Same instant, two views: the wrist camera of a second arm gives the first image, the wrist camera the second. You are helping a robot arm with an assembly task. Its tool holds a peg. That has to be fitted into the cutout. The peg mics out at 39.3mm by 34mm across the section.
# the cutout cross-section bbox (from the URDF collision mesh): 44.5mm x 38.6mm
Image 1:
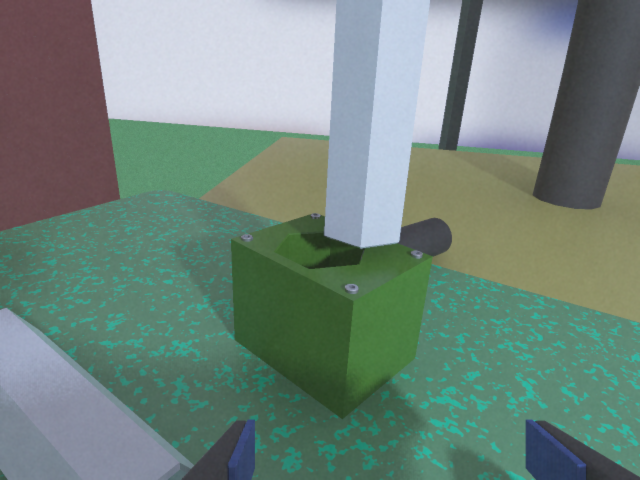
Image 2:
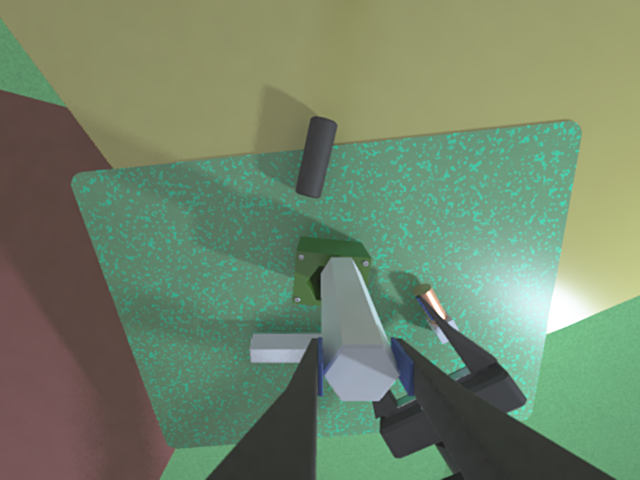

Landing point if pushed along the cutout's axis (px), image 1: (360, 245)
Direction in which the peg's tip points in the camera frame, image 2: [0.00, -0.27, 0.96]
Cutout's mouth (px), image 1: (321, 247)
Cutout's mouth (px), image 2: (328, 284)
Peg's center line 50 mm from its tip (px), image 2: (346, 298)
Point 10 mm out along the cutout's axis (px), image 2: (328, 288)
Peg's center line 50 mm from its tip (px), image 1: (371, 125)
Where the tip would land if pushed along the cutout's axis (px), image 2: (340, 270)
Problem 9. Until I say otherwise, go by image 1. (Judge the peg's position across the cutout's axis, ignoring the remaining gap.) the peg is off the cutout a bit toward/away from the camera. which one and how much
away, 6 mm
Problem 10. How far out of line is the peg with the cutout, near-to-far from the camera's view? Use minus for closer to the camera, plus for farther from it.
+6 mm
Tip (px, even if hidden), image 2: (340, 273)
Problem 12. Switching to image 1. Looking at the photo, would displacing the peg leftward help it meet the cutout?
Yes
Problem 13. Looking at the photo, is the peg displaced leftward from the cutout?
No
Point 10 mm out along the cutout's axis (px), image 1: (322, 228)
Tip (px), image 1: (361, 233)
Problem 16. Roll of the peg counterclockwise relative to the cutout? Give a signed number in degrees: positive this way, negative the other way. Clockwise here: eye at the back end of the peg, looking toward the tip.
6
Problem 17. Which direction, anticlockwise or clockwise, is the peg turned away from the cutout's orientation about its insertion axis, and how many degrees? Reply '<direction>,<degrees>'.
anticlockwise,6
